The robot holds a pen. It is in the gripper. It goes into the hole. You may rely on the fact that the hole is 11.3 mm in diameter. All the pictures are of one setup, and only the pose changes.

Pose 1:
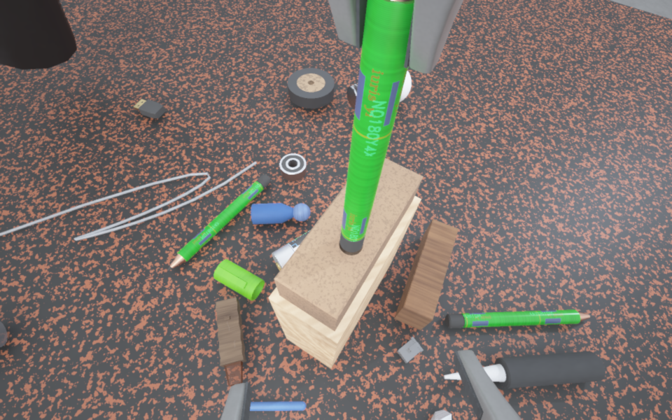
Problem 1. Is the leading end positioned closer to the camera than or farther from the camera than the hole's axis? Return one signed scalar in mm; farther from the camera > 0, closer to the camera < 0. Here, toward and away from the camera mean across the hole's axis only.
0.0

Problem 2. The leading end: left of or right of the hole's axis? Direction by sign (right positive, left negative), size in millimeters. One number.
0.0

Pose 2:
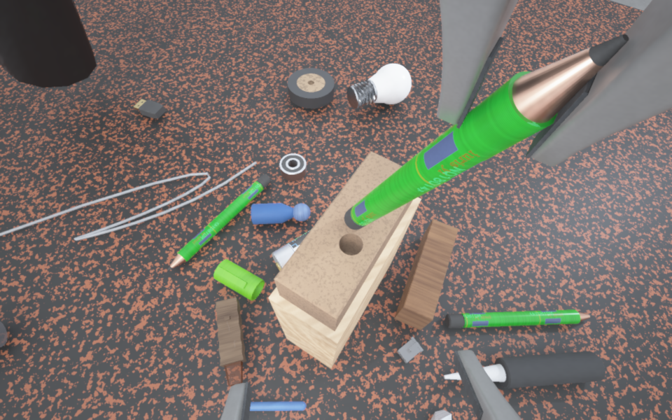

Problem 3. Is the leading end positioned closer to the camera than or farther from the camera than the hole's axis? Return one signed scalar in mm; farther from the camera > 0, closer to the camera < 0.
12.6
